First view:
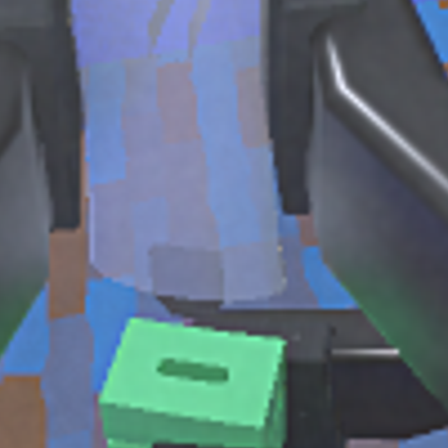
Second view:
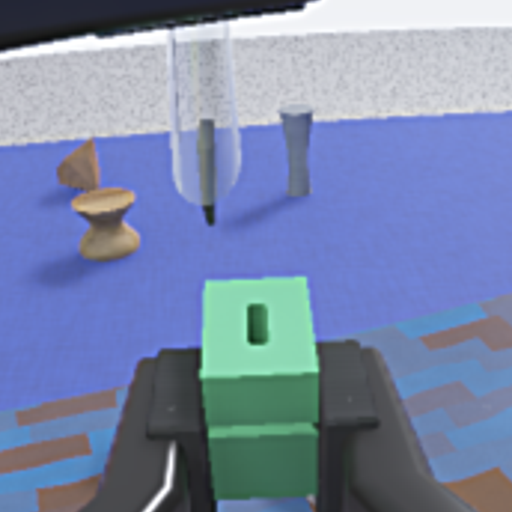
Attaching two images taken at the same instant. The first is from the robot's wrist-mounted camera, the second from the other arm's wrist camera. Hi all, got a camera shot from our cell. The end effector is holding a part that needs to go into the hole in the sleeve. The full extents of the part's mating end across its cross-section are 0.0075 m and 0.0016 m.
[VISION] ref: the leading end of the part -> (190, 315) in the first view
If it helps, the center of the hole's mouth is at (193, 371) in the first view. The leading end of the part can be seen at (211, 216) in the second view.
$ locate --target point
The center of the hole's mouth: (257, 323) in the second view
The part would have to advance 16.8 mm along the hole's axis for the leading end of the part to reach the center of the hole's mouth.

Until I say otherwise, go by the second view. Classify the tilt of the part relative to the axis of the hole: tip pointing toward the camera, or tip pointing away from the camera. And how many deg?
0°
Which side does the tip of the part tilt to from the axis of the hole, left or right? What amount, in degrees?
0°
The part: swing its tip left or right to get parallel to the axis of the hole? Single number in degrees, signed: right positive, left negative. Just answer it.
0
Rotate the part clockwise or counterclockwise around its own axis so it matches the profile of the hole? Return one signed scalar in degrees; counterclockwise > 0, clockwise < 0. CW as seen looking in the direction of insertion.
0
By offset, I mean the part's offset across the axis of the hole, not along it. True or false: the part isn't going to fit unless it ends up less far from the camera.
False
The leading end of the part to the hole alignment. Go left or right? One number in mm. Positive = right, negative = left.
+4.7
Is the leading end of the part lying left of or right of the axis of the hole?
left
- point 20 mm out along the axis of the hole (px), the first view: (185, 263)
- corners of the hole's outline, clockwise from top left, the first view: (161, 357), (231, 367), (226, 385), (155, 373)
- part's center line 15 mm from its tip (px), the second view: (202, 91)
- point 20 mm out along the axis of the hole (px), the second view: (250, 182)
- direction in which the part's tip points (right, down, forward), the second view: [0.03, 0.86, 0.51]
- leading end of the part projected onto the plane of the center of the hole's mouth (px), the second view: (220, 332)
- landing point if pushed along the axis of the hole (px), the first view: (197, 402)
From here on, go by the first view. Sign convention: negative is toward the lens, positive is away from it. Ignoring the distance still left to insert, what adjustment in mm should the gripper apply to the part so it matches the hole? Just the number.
4.9
